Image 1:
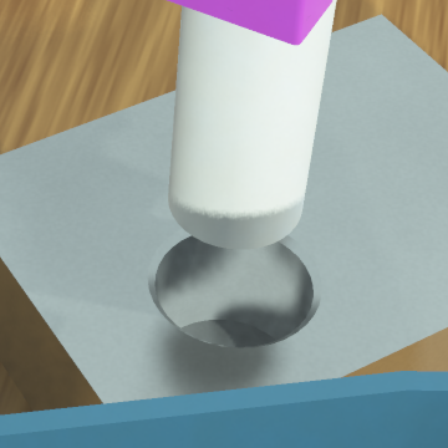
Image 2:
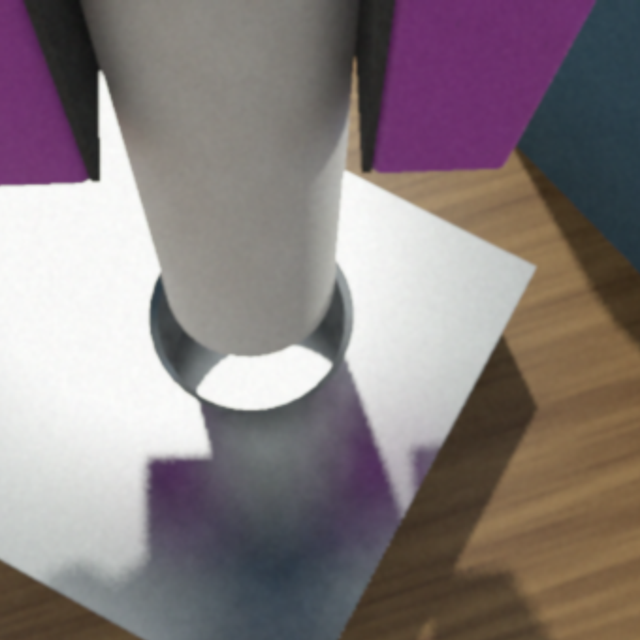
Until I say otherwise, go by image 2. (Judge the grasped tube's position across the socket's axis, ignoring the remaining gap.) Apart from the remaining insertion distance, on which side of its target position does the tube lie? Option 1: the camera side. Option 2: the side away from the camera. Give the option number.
1
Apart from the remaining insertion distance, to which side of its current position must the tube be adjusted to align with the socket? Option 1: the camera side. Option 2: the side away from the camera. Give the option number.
2
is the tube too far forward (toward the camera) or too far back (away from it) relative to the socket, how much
too far forward, 1 mm
